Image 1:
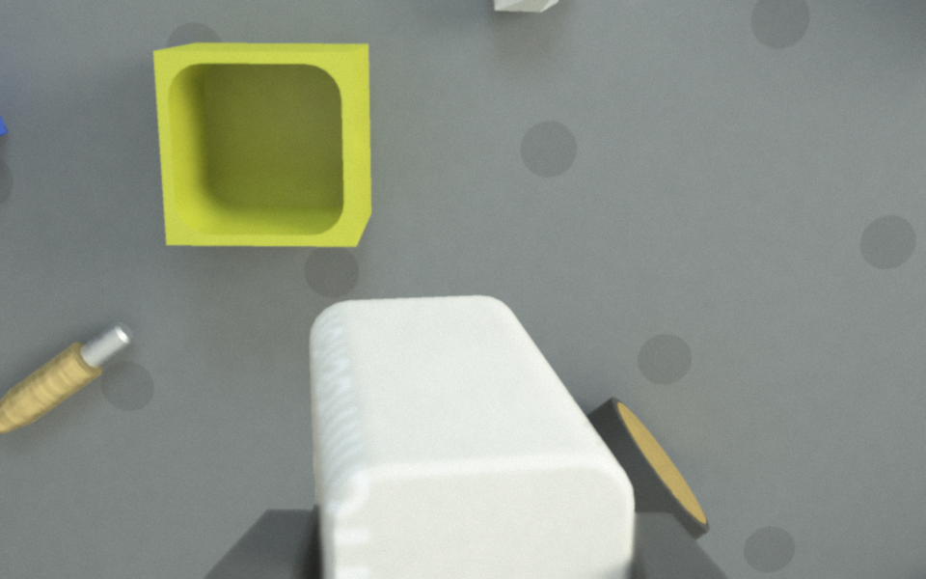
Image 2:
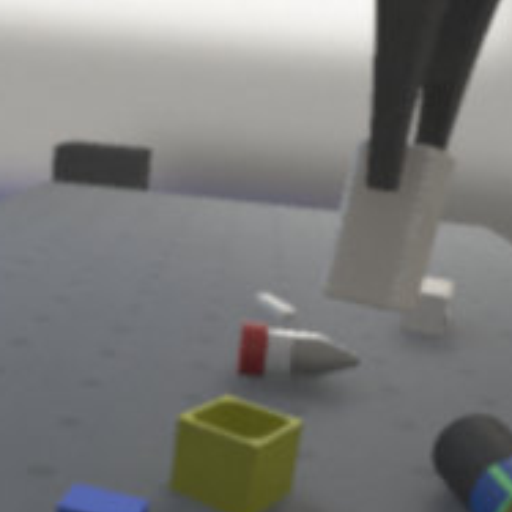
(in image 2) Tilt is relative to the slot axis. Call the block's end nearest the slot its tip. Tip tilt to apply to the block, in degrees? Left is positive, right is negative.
-4°
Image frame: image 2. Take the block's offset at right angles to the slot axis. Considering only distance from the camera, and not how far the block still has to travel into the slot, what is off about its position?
It is too far from the camera
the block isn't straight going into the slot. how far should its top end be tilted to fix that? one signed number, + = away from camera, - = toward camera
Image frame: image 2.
-9°
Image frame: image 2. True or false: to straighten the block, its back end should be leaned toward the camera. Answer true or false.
true
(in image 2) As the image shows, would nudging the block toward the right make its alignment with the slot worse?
Yes
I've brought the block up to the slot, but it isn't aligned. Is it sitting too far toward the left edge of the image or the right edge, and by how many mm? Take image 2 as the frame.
The right edge, 38 mm
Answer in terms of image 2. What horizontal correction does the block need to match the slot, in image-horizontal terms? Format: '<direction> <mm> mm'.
left 38 mm
